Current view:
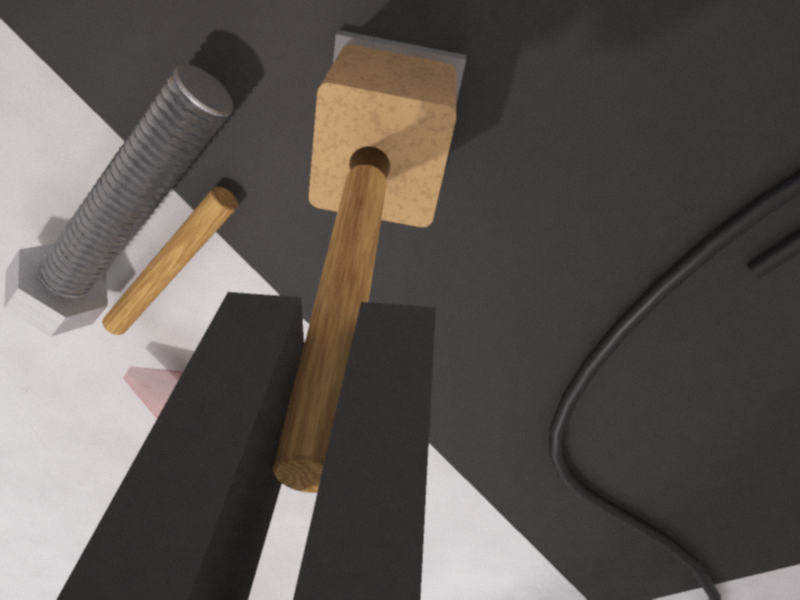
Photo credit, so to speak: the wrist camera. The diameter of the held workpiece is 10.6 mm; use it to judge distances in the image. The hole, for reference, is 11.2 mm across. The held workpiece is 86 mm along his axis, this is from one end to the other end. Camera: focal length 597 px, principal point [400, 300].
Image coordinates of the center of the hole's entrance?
[369, 165]
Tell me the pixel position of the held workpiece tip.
[366, 181]
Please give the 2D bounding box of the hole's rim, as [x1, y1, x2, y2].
[349, 146, 390, 184]
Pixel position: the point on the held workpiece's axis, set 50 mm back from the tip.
[339, 315]
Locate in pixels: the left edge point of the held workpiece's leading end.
[348, 176]
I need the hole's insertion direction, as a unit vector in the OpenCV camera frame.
[0.08, -0.60, 0.80]
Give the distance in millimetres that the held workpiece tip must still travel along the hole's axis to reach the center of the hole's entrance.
6.9 mm
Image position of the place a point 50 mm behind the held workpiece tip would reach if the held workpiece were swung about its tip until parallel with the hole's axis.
[335, 296]
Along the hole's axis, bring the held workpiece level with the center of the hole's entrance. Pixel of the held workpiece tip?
[369, 170]
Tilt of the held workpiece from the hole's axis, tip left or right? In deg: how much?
left, 2°
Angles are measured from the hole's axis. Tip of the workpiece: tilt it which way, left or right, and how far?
2° to the right
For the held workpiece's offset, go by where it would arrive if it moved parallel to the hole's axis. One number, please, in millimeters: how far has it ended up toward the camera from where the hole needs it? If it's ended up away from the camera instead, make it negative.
-1.3 mm
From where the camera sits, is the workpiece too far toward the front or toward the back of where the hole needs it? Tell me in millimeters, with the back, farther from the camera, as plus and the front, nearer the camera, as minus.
+1.3 mm
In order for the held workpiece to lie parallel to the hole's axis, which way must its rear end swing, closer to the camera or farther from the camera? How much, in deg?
closer, 5°
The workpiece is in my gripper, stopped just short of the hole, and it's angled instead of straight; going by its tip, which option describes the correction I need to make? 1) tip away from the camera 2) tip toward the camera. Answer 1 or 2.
1
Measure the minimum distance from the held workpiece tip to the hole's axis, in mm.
1.3 mm
